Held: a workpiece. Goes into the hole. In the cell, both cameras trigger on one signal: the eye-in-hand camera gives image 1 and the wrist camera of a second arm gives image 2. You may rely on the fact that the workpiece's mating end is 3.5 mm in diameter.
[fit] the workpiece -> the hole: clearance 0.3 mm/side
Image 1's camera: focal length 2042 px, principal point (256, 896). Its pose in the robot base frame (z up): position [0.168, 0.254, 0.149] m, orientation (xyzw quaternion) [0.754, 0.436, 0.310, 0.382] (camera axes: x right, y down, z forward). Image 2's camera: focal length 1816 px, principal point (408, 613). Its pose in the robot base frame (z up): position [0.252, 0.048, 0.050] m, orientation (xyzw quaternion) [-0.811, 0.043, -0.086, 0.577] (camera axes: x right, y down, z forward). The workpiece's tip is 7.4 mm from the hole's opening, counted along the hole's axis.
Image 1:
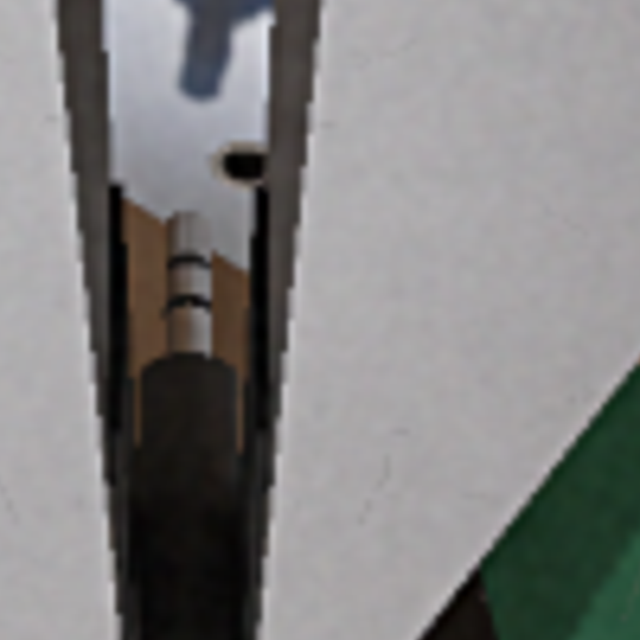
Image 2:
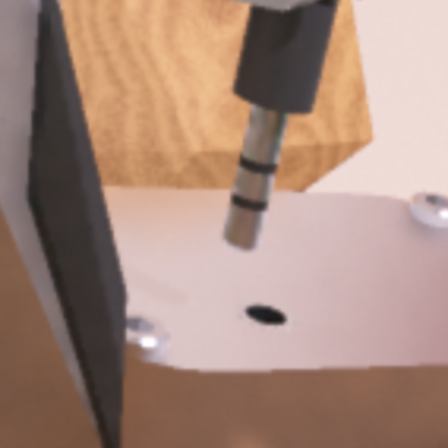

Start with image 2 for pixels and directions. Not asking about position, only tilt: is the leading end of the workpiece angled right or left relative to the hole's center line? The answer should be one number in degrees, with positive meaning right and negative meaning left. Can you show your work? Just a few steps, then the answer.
Leading end at (238, 247)
20 mm back along its center line: (287, 33)
If it were straight, that would be at (284, 38)
The difference has a component of 1.8 px right
At about 11.55 px/mm, that's 1.8 / 11.55 = 0.2 mm
Its tail end leans asin(0.2 / 20) = 1° that way, so its leading end points left
Answer: -1
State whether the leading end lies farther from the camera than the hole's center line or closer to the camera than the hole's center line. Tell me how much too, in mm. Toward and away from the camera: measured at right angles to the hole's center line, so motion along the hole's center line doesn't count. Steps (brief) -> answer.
Image 2: leading end at (238, 247), hole at (265, 315)
Image 1: leading end at (188, 220), hole at (247, 166)
Let g be the gap along the axis, d the offset away from image 2's camera, and s the offset to the right in image 2
s ≈ -3.9 mm
In image 2 it looks 5.5 mm out along the axis: 0.9 g + 0.43 d + 0.01 s = 5.5
In image 1 it looks -4.0 mm across the axis (right is positive): 0.94 d + 0.35 s = -4.0
Solving: g = 7.5 mm, d = -2.8 mm
Answer: closer, 2.8 mm
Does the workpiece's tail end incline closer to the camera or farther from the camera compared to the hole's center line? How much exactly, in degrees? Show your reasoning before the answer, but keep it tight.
If it were straight, the workpiece would be seen about 66° from end-on
It's seen about 72° from end-on
Its tail end leans 72 - 66 = 6° farther from the camera, so its leading end points closer to the camera
Answer: farther, 6 degrees
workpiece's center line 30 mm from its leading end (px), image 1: (189, 578)
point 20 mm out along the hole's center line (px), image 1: (226, 391)
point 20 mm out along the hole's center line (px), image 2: (311, 119)
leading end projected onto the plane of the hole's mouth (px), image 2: (223, 318)
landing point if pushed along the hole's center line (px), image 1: (197, 137)
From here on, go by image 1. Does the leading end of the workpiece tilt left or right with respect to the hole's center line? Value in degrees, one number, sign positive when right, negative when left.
-5
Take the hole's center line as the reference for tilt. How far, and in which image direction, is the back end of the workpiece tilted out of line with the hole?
5° to the right
